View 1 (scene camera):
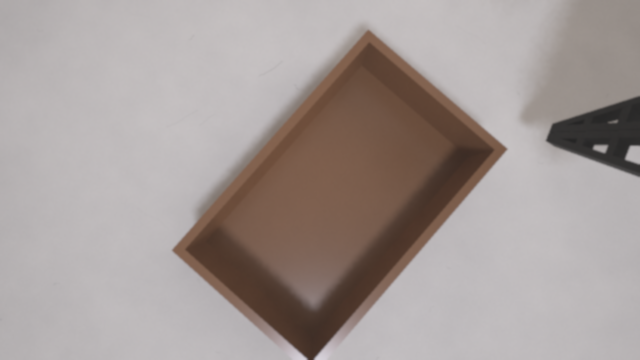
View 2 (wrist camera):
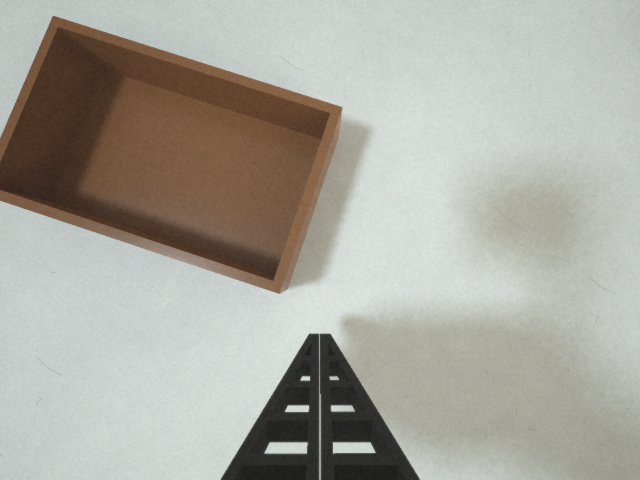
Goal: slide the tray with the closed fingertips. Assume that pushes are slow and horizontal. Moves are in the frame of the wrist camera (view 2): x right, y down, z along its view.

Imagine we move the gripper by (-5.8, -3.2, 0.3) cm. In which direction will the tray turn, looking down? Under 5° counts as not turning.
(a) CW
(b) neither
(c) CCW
b

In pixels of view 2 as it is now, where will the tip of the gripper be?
(176, 258)

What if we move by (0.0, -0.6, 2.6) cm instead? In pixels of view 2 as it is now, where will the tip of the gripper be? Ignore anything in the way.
(319, 311)

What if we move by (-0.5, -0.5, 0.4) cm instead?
(306, 325)

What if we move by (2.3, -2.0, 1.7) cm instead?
(370, 283)
